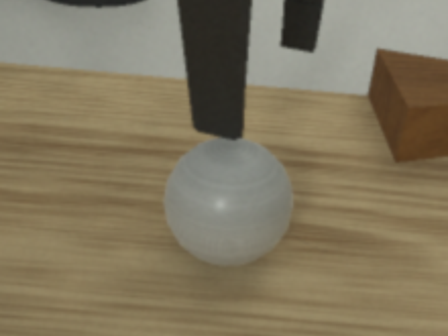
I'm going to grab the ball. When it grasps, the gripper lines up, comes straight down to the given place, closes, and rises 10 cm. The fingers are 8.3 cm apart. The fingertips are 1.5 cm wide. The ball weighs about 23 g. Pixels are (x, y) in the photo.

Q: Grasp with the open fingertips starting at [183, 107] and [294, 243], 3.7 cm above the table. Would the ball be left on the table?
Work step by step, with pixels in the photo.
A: Way in: clear.
The fingers overlap it by 0.6 cm from their tips.
They meet a corner or a slope.
That's too steep for friction to hold.
Answer: Yes
